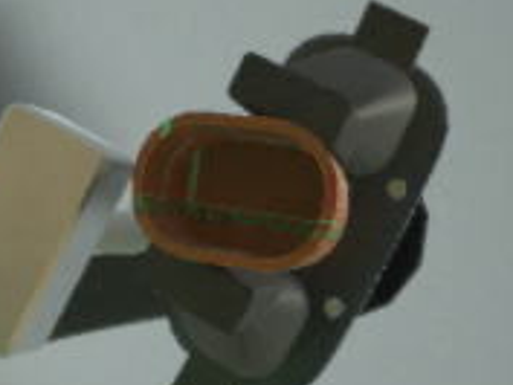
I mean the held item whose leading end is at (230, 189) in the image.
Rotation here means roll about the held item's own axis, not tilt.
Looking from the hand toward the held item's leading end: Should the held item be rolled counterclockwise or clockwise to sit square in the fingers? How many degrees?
19.7° counterclockwise
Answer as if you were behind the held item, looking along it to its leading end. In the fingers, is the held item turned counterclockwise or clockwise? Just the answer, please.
Clockwise
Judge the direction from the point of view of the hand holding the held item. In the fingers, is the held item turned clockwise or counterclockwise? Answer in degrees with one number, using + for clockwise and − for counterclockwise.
19.7
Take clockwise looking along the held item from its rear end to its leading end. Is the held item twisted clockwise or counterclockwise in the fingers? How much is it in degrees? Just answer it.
19.7° clockwise
